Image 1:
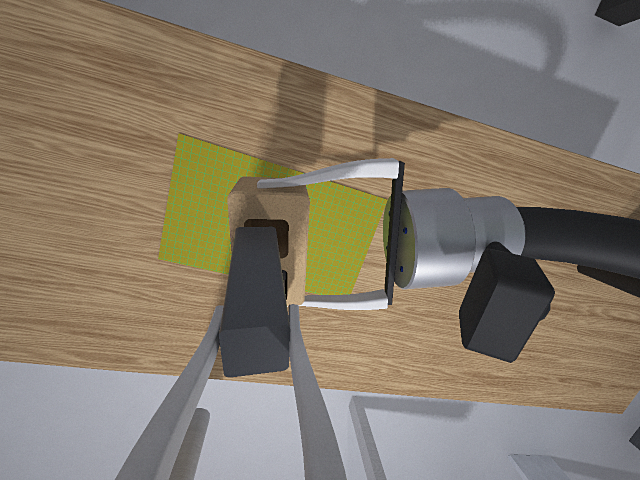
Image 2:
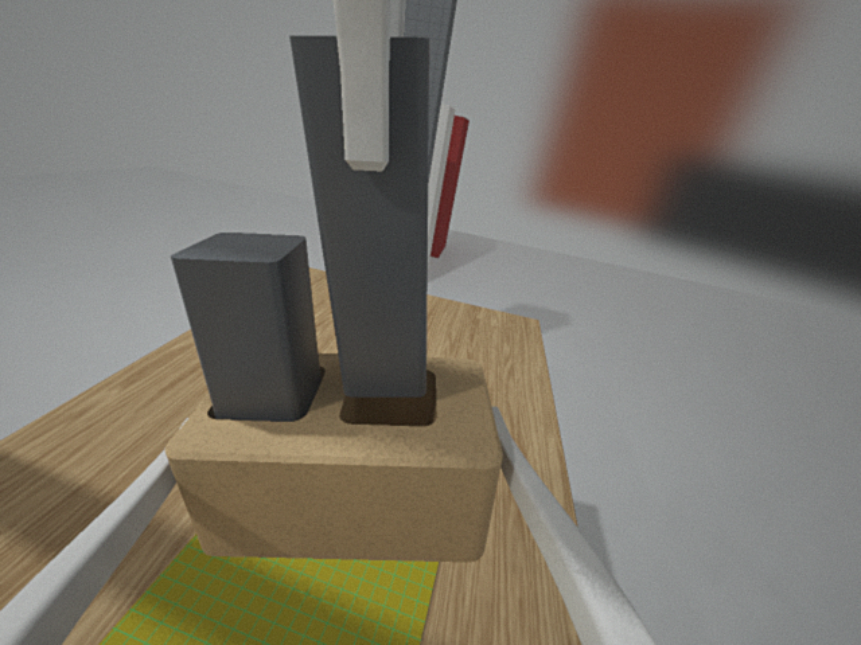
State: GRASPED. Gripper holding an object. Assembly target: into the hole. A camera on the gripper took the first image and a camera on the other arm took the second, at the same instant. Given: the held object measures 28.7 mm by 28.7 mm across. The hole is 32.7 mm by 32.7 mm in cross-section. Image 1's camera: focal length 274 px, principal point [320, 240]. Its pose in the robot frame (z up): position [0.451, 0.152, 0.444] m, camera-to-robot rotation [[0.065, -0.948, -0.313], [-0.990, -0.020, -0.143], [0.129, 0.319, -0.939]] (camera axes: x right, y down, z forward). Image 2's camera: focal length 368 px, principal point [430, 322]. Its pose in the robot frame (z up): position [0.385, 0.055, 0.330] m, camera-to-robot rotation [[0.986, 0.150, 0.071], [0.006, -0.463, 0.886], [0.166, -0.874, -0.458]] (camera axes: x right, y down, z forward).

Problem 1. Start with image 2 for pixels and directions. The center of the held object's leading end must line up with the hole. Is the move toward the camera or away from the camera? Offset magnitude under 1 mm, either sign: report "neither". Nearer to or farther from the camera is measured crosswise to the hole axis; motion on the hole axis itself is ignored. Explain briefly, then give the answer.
Image 2: tip at [388, 370], hole at [391, 393]
Image 1: tip at [256, 244], hole at [266, 239]
Let g be the gap along the axis, d the offset away from image 2's camera, and s the offset to the right in image 2
s ≈ -1.1 mm
In image 2 it looks 8.8 mm out along the axis: 0.79 g + 0.62 d = 8.8
In image 1 it looks -6.9 mm across the axis (right is positive): -0.97 d - 0.23 s = -6.9
Solving: g = 5.4 mm, d = 7.4 mm
Final answer: Toward
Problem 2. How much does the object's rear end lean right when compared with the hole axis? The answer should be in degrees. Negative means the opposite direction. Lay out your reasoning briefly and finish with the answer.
Tip at [388, 370]
50 mm back along its center line: [380, 241]
If it were straight, that would be at [387, 237]
The difference has a component of 7.4 px left
At about 3.29 px/mm, that's 7.4 / 3.29 = 2.2 mm
Its rear end leans asin(2.2 / 50) = 3° that way, so its tip points right
Final answer: -3
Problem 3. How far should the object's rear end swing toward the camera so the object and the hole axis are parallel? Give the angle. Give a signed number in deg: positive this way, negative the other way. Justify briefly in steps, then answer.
Tip at [388, 370]
50 mm back along its center line: [380, 241]
If it were straight, that would be at [387, 237]
The difference has a component of 3.7 px toward the camera
At about 0.84 px/mm, that's 3.7 / 0.84 = 4.4 mm
Its rear end leans asin(4.4 / 50) = 5° that way, so its tip points away from the camera
Final answer: -5
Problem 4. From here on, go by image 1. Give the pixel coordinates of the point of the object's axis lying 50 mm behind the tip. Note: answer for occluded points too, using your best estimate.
[256, 285]
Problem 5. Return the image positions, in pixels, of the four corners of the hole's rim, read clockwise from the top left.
[243, 218], [289, 219], [288, 258], [245, 258]
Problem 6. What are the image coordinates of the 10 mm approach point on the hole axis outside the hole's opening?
[266, 245]
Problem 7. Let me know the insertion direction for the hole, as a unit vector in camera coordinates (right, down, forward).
[-0.11, -0.43, 0.90]
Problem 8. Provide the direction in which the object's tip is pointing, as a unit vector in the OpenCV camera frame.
[-0.20, -0.46, 0.87]
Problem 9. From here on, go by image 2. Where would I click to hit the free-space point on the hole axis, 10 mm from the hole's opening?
[391, 371]
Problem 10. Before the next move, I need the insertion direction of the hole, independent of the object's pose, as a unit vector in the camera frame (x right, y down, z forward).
[-0.05, 0.89, 0.46]
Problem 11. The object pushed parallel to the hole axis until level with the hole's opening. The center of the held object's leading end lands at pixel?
[388, 381]
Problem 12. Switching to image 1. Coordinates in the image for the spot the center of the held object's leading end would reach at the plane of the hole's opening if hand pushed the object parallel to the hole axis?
[257, 241]
